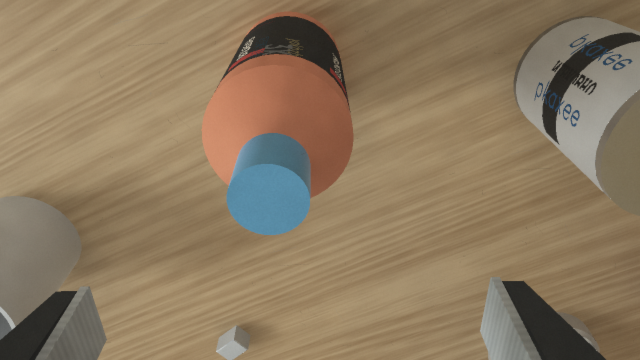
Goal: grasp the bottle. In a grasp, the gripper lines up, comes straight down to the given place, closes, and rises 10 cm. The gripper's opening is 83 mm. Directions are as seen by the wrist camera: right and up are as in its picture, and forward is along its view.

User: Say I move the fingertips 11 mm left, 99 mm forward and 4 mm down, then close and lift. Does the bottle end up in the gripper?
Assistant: No.

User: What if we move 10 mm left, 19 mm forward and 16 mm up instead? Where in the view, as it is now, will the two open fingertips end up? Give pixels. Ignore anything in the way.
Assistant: (94, 230) and (419, 222)

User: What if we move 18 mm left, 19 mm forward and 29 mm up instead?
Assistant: (63, 179) and (389, 171)

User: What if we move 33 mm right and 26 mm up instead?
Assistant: (250, 193) and (635, 184)

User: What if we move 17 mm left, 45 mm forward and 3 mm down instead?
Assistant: (110, 282) and (378, 276)

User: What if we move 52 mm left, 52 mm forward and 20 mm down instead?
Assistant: (13, 330) and (270, 324)

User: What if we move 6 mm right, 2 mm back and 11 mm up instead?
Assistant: (122, 261) and (515, 252)

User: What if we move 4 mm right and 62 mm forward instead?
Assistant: (192, 263) and (433, 257)
